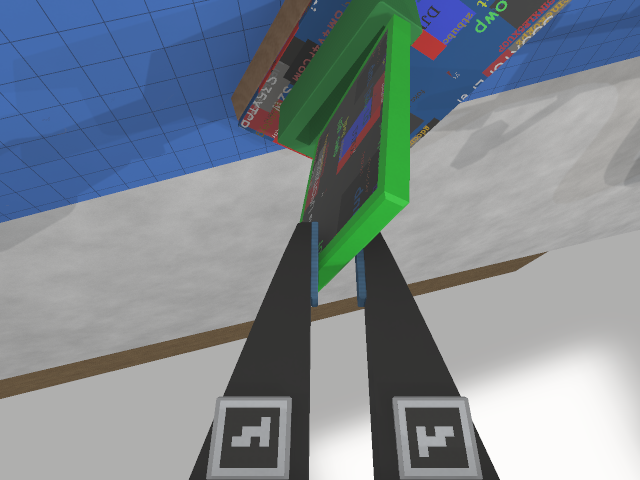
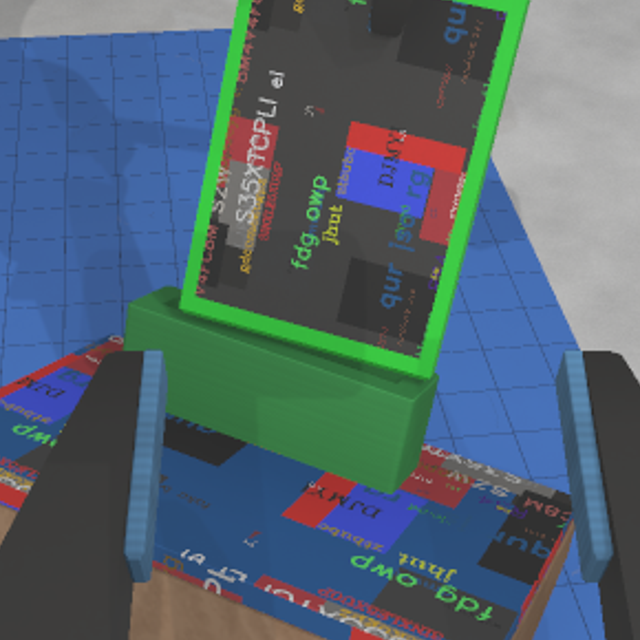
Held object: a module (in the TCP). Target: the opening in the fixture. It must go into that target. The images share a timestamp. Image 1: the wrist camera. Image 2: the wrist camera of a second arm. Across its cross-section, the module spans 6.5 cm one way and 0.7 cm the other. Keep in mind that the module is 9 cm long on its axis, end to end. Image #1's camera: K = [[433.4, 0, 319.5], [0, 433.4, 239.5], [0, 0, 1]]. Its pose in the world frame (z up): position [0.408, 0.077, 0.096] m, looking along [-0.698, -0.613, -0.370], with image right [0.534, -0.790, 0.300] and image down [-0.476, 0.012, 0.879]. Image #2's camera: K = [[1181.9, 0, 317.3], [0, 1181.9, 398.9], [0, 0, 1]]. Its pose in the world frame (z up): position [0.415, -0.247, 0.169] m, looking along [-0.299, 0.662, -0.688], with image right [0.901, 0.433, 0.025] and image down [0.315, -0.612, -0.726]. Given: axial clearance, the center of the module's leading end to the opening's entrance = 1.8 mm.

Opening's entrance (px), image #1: [341, 93]
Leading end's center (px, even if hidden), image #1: [357, 87]
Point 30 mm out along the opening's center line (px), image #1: [343, 142]
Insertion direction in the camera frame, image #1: [0.00, -0.83, 0.56]
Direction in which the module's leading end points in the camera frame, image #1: [0.13, -0.78, 0.61]
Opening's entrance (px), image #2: [282, 338]
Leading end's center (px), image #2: [304, 344]
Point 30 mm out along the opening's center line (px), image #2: [302, 224]
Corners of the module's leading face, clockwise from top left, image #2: [183, 312], [190, 309], [428, 376], [425, 380]
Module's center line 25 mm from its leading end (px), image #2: [326, 245]
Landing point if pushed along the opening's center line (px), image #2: [303, 350]
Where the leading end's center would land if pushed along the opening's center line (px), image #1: [357, 84]

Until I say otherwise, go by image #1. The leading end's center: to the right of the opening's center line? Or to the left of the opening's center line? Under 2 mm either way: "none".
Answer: Right

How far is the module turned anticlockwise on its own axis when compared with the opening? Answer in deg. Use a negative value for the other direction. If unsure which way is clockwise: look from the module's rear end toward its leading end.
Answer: 7.0

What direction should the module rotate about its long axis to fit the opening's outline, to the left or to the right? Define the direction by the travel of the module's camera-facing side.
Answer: Right

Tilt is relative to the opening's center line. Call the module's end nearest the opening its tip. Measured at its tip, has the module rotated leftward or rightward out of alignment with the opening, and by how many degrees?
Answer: Rightward, 7.1°

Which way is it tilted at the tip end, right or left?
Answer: right

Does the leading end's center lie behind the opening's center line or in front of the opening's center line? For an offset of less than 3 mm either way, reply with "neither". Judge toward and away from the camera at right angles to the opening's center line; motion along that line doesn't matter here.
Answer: In front

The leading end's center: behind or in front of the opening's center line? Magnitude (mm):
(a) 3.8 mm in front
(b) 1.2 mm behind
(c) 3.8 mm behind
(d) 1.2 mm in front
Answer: a

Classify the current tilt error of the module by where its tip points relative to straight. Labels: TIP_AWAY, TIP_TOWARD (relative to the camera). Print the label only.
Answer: TIP_AWAY

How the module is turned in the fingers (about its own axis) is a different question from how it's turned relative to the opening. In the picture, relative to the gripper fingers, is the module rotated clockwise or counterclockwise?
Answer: It's rotated clockwise.

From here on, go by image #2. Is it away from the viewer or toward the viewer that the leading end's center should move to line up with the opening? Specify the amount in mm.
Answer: 5.5 mm away

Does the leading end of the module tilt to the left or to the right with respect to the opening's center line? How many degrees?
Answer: 2.0° left

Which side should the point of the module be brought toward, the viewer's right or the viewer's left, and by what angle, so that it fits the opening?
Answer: The viewer's right, 2.0°
